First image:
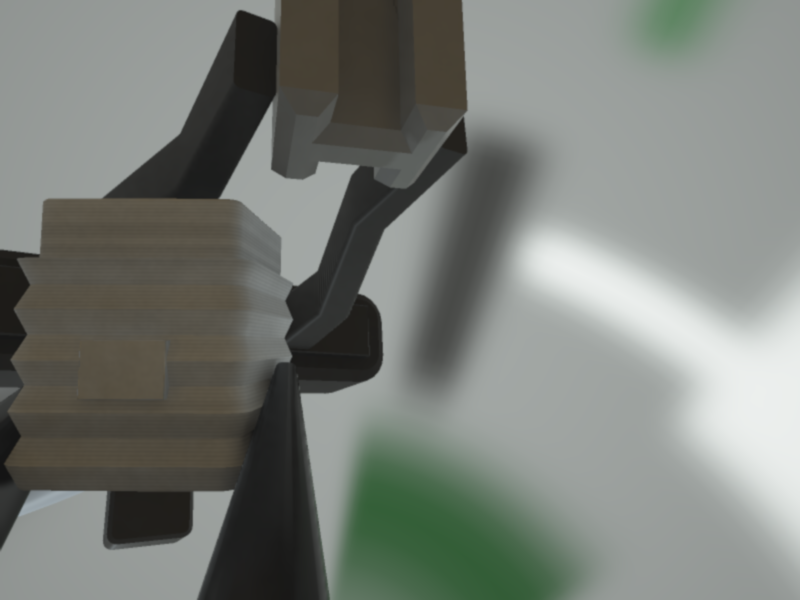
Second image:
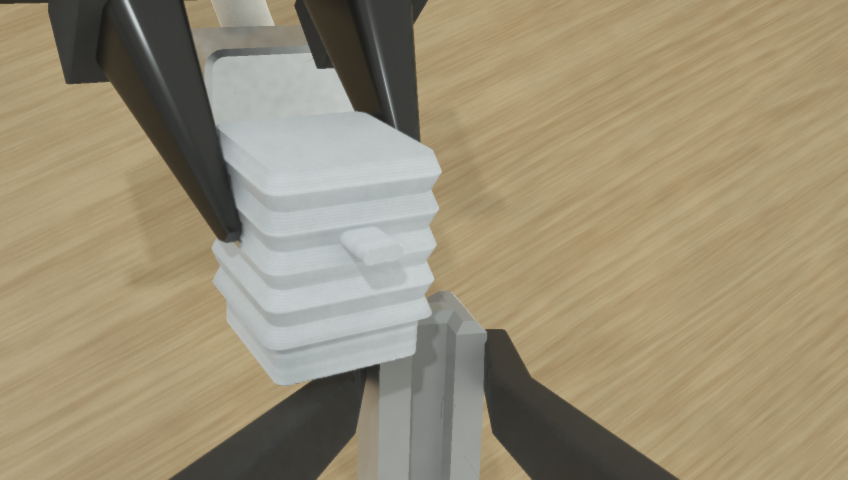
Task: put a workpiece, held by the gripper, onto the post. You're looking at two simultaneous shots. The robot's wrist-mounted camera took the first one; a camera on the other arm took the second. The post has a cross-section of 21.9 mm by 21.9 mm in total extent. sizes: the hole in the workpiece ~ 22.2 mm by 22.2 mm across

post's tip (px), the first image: x=359, y=157
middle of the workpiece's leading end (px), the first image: x=179, y=221
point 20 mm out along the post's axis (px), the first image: x=360, y=306
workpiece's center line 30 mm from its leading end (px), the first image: x=171, y=419
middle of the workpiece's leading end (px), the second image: x=319, y=336
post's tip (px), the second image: x=420, y=307
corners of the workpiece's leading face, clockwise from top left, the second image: x=223, y=318, x=352, y=293, x=419, y=354, x=278, y=389
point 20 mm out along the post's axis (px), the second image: x=423, y=214
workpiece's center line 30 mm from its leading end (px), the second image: x=322, y=177
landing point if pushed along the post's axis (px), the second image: x=319, y=355
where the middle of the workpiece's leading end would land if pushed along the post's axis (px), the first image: x=180, y=198

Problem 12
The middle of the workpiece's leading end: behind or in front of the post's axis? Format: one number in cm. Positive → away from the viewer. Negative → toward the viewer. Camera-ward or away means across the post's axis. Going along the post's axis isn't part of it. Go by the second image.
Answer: -2.46

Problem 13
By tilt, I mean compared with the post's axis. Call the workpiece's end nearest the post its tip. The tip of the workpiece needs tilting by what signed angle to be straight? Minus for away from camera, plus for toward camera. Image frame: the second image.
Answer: +6°

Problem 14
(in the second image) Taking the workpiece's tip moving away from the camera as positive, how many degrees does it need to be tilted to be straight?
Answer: -6°

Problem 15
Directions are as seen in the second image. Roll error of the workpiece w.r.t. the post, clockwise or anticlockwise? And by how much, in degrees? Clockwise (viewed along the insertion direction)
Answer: anticlockwise, 16°

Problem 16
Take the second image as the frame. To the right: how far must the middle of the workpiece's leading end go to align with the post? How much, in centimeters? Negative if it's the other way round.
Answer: 1.94

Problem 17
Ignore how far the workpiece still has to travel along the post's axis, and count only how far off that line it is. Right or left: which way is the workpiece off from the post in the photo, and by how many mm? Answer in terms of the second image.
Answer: Left, 19.4 mm

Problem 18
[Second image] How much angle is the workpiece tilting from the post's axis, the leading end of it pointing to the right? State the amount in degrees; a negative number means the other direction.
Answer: -1

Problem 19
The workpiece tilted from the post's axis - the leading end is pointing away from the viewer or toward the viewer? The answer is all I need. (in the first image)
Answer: toward

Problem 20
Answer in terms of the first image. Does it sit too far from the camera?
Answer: Yes.

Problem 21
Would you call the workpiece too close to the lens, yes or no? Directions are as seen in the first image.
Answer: No
